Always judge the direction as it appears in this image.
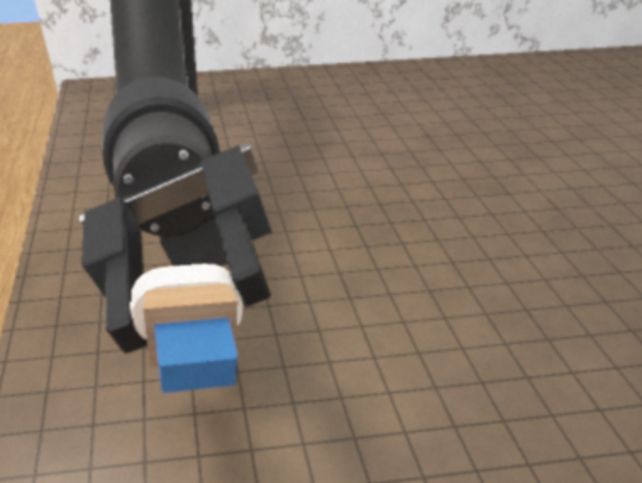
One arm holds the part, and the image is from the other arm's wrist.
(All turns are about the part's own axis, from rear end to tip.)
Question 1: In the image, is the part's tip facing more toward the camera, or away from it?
toward
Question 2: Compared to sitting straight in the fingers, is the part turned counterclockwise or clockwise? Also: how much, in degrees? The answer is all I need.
21 degrees clockwise
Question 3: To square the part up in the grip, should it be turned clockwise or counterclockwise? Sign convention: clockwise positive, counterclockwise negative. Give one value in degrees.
-21
